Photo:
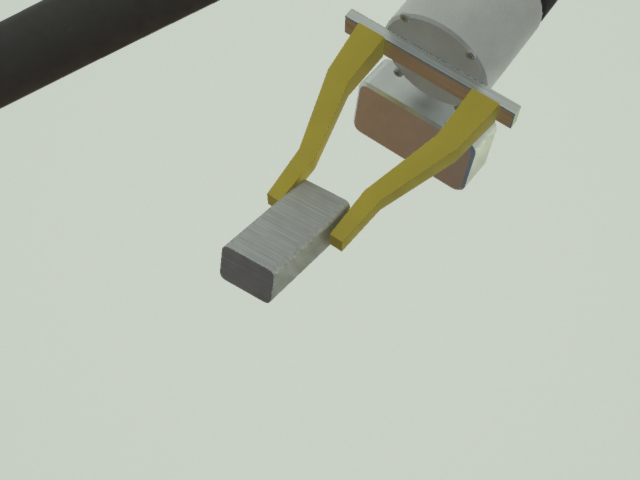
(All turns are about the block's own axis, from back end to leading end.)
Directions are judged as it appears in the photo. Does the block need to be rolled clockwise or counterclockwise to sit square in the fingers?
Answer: clockwise

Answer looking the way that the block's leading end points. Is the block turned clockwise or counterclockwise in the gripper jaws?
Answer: clockwise
